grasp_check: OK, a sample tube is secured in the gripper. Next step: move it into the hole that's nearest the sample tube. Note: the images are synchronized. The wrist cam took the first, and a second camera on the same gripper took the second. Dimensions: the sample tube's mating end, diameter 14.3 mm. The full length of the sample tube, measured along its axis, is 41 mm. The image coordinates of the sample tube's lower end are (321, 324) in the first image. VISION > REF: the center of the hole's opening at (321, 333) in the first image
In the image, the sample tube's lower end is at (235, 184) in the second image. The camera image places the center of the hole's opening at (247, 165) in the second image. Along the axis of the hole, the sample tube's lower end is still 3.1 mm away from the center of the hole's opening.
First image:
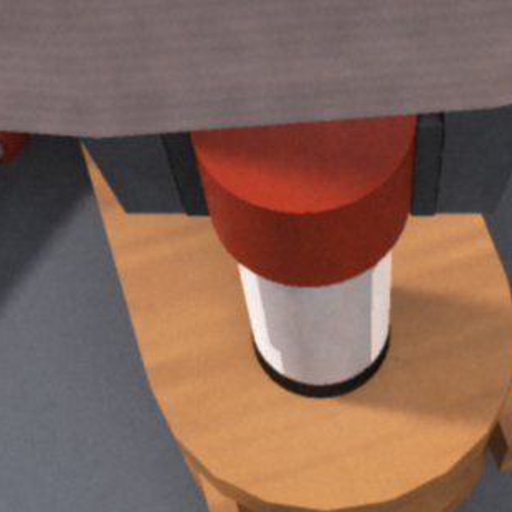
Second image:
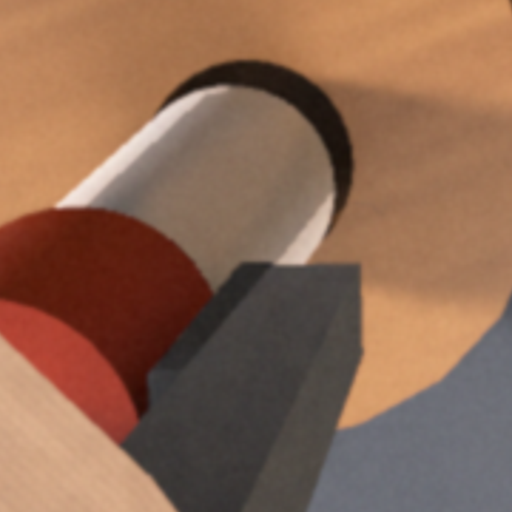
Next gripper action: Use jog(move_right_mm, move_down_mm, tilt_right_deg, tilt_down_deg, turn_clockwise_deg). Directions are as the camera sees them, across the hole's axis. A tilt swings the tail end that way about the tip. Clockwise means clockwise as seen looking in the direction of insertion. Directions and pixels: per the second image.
jog(-0.1, -0.3, 0, 0, 0)
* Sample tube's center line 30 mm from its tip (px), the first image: (308, 185)
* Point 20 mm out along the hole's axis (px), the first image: (314, 251)
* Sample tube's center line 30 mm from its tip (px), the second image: (64, 370)
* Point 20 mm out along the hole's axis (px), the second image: (147, 274)
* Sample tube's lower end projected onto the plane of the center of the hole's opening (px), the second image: (249, 169)
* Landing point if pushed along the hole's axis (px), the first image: (322, 335)
